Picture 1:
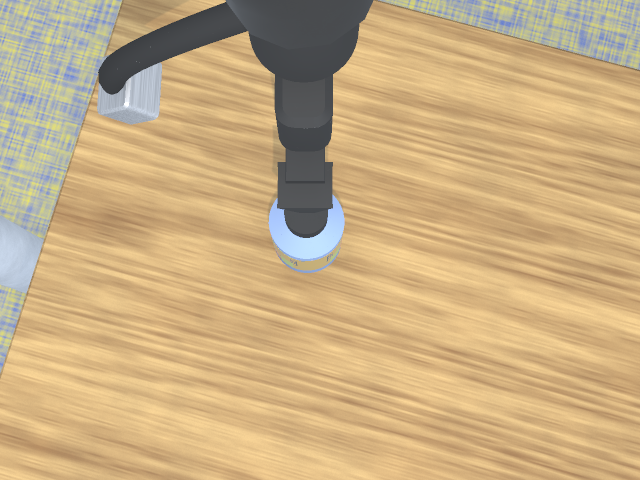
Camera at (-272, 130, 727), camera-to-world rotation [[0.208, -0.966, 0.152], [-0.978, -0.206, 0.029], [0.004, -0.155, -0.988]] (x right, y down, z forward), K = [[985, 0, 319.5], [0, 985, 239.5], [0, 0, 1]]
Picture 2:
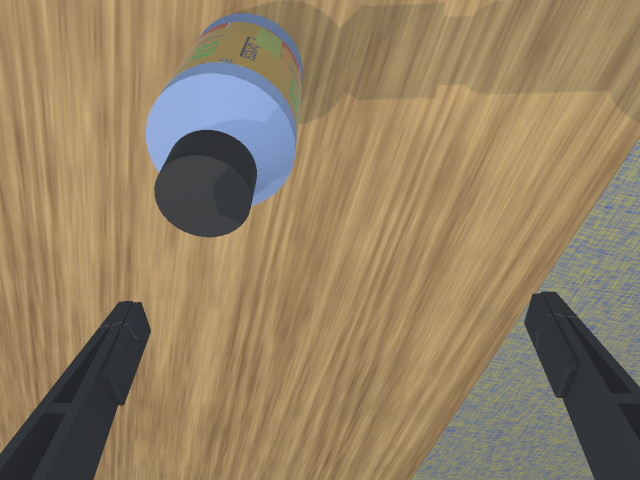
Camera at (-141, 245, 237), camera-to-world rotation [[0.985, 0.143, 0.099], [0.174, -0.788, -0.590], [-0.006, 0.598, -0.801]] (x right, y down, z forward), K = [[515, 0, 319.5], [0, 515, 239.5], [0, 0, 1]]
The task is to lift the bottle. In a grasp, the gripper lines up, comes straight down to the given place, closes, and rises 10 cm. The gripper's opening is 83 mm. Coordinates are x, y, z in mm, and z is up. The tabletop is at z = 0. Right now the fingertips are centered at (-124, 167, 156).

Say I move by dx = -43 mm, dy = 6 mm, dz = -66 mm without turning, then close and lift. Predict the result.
It slips out of the fingers as they lift.

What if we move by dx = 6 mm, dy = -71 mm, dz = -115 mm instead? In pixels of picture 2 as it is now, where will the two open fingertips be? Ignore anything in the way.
(229, 249) and (402, 245)

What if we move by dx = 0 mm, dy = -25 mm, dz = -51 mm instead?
(192, 256) and (445, 250)

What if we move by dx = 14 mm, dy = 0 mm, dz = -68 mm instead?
(247, 172) and (501, 165)

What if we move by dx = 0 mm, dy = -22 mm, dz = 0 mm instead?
(149, 379) and (489, 373)
